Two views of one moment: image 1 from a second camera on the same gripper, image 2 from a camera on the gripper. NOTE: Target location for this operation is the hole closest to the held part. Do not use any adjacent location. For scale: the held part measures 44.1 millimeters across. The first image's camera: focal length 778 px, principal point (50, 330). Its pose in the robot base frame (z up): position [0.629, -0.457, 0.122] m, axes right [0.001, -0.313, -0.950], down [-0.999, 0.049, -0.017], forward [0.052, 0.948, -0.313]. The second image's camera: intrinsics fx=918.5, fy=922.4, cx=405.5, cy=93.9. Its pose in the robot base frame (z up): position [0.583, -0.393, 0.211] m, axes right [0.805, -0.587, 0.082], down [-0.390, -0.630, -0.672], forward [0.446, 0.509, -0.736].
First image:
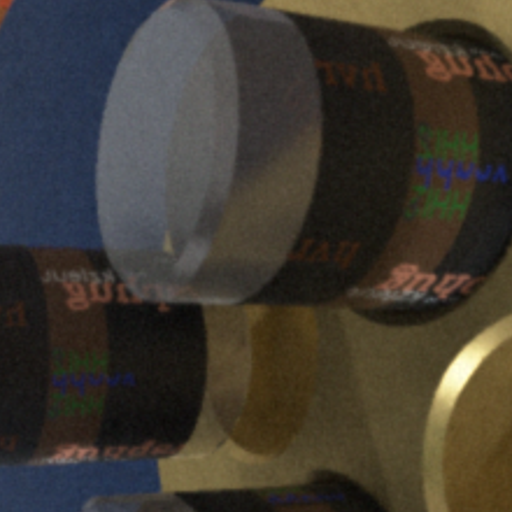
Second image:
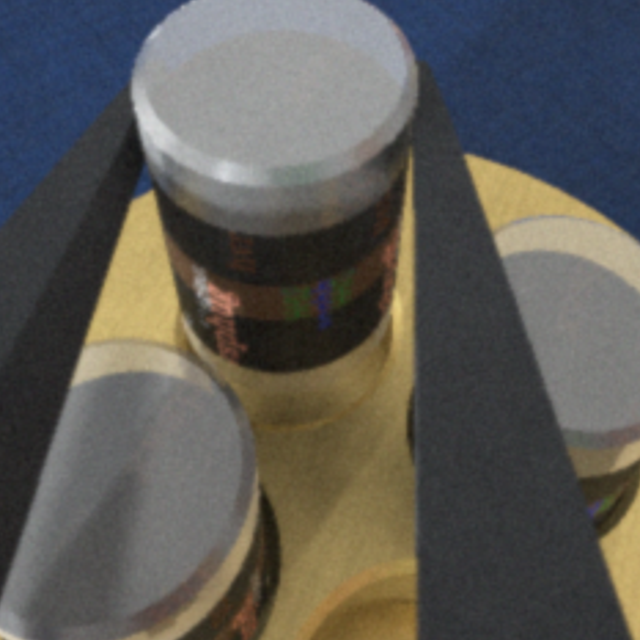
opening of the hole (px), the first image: (246, 351)
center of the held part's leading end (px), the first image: (200, 354)
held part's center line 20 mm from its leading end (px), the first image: (115, 354)
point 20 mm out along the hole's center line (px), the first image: (165, 350)
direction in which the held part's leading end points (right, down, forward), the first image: [0.95, 0.00, 0.31]
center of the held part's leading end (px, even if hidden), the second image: (288, 297)
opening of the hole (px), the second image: (290, 320)
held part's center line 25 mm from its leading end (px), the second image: (285, 230)
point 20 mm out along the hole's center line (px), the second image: (289, 272)
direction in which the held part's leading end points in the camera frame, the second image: [-0.07, 0.67, 0.74]
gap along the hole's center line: 12.1 mm
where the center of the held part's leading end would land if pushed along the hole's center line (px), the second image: (289, 325)
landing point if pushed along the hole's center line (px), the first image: (248, 354)
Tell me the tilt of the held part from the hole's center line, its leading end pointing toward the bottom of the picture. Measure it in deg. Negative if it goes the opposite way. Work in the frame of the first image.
-1
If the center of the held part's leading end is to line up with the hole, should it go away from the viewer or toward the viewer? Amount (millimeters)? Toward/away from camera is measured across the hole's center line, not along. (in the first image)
0.9 mm away
